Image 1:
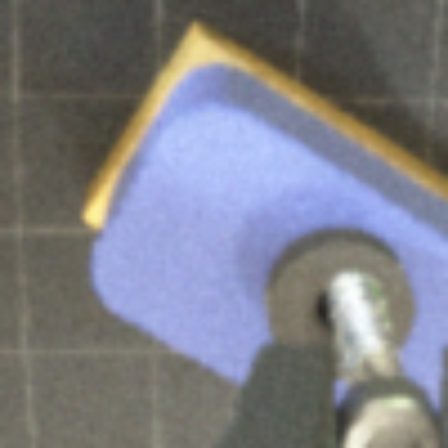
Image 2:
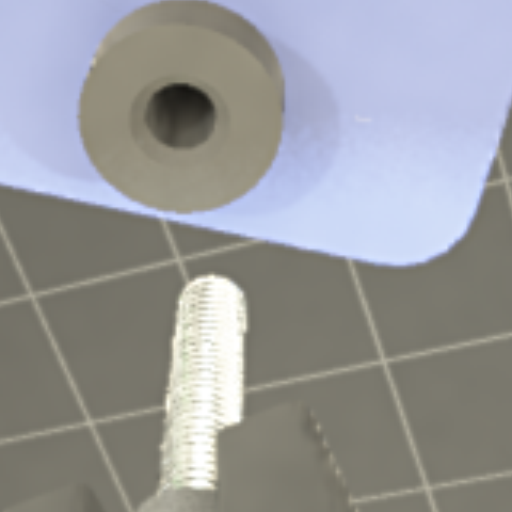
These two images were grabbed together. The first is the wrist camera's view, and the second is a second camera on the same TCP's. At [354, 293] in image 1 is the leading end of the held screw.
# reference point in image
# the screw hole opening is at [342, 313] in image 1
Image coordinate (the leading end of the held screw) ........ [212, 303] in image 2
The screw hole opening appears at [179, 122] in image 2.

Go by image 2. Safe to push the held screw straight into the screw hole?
No. Move the held screw 7.9 mm left and 11.1 mm to the near side. Then slide it straight in.
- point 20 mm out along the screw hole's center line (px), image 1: [355, 360]
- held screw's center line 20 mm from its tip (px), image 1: [366, 345]
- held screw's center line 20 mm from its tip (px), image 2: [204, 399]
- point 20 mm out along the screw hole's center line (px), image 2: [164, 192]
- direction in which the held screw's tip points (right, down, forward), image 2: [0.05, -0.51, 0.86]
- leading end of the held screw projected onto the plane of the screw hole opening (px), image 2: [225, 207]
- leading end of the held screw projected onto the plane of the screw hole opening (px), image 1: [337, 242]

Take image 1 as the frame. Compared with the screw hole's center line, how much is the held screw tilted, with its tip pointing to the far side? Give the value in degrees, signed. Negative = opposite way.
+0.9
